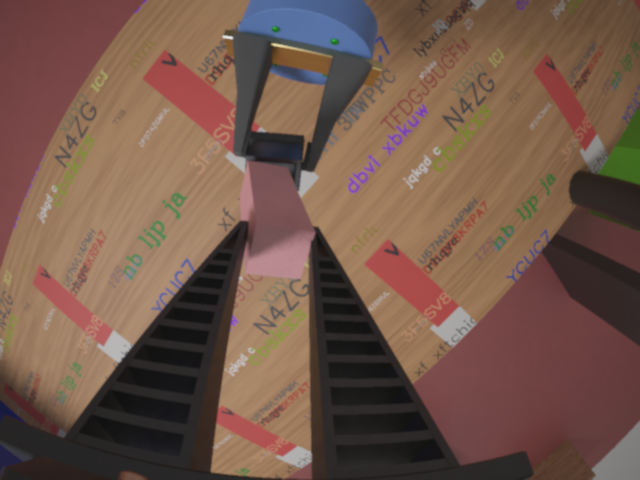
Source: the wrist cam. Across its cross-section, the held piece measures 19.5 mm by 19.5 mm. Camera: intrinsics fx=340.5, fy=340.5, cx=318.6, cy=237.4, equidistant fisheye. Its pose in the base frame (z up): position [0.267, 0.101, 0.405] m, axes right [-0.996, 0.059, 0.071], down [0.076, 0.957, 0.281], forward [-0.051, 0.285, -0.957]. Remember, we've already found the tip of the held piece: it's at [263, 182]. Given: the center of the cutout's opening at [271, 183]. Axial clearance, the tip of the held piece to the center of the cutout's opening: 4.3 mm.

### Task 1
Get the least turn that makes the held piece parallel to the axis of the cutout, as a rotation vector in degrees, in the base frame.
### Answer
[-1, 10, -3]

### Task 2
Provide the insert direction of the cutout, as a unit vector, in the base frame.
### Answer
[-0.05, -0.31, -0.95]

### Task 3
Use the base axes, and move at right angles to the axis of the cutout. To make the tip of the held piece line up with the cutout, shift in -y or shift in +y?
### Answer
+y

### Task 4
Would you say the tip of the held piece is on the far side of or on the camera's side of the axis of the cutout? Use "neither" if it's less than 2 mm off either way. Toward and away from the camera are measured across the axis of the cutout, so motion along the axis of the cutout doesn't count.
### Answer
neither

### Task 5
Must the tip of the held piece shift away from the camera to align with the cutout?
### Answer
Yes

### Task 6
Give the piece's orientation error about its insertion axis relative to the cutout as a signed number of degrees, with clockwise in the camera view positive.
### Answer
10°

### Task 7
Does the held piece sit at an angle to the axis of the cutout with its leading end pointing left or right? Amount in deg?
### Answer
10° left

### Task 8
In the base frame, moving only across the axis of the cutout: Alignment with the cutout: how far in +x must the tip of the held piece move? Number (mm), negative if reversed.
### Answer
-3.4

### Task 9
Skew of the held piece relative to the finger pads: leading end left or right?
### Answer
Left

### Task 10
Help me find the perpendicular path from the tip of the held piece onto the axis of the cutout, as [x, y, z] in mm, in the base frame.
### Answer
[-3.4, 2.4, -0.6]

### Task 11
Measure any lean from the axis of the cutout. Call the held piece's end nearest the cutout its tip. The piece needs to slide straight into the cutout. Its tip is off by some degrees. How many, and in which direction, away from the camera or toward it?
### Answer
5 degrees, away from the camera.

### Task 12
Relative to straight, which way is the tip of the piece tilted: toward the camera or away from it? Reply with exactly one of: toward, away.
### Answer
away

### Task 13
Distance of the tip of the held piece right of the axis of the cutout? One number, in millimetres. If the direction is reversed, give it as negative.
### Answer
-4.0

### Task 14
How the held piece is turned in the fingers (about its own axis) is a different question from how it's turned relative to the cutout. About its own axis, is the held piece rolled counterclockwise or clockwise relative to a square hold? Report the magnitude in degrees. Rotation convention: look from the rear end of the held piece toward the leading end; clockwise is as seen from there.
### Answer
10° clockwise
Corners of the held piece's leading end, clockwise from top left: [247, 160], [287, 167], [278, 203], [239, 197]
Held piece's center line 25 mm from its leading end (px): [268, 205]
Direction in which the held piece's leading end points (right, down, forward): [-0.23, -0.52, 0.82]
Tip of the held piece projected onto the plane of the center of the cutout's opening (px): [264, 179]
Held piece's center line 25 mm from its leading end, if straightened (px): [257, 208]
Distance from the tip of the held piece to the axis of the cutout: 4.2 mm
